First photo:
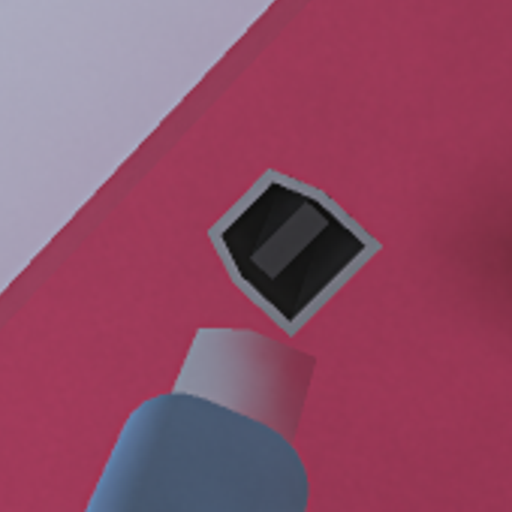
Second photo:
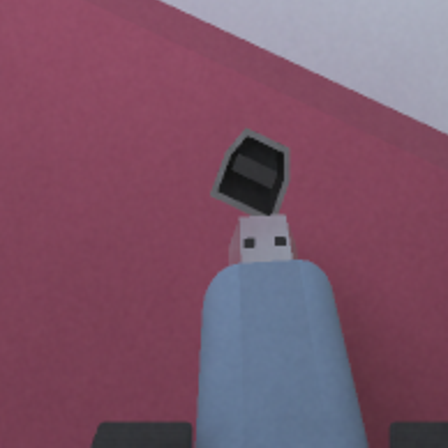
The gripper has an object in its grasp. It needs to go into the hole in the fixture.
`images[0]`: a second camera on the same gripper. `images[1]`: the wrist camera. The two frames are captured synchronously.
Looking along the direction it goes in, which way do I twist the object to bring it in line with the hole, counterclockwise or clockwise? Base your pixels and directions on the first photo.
Twist it 23° clockwise.
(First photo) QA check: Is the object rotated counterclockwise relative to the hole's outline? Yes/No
Yes
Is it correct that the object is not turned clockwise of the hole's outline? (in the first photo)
Yes
